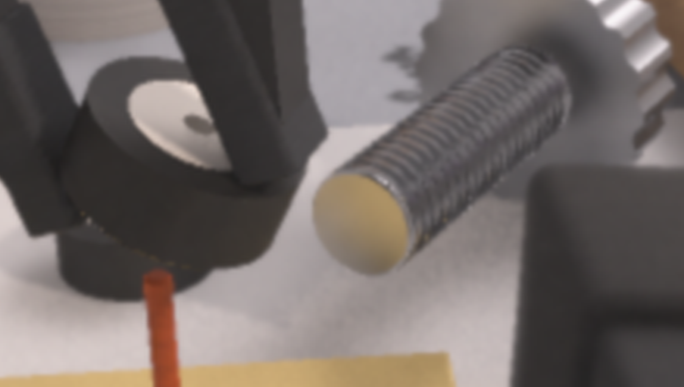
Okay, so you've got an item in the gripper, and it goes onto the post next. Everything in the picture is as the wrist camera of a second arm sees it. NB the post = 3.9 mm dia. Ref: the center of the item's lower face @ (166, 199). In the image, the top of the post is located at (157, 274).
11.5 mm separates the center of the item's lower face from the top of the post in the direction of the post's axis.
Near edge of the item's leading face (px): (164, 267)
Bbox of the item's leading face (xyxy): [57, 130, 272, 274]
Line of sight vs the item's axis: 58°
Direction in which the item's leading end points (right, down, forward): [-0.37, 0.76, 0.54]
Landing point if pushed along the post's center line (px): (173, 278)

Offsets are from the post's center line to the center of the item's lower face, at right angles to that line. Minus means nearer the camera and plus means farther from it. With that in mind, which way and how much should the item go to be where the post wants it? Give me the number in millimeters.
+1.4 mm

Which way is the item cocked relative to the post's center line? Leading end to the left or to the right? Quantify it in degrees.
Left, 23°

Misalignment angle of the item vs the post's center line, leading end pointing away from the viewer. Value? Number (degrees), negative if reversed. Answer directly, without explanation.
10

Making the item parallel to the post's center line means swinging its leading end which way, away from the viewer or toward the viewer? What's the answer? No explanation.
Toward

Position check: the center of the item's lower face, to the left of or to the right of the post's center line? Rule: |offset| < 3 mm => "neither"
neither

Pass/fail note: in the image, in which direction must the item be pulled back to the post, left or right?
Left
